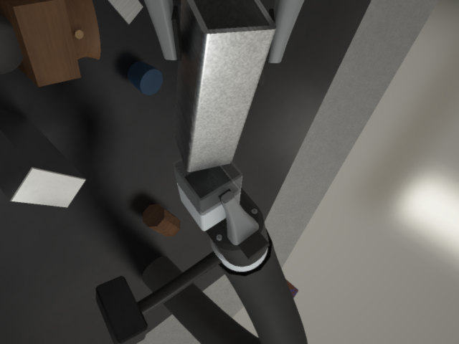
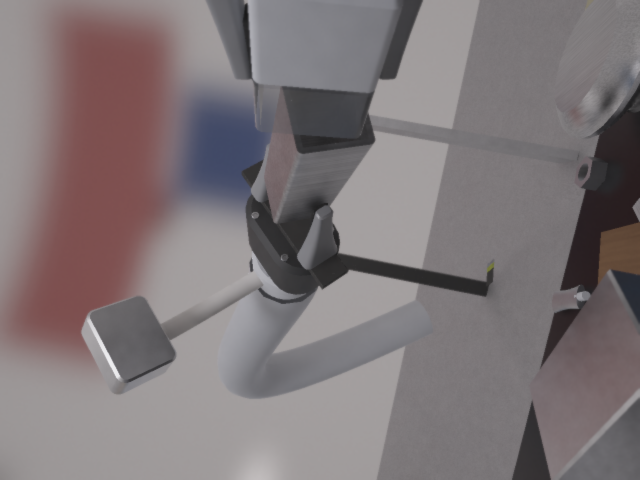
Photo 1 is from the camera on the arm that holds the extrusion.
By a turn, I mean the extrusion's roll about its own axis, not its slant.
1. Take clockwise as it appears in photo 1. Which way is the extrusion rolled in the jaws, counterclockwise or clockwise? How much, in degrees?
counterclockwise, 21°

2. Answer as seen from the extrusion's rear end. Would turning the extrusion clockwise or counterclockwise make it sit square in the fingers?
clockwise

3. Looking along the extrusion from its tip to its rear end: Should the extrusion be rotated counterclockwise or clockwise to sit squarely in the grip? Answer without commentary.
counterclockwise

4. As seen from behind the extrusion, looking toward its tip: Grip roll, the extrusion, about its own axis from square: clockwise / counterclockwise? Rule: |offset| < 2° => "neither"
counterclockwise
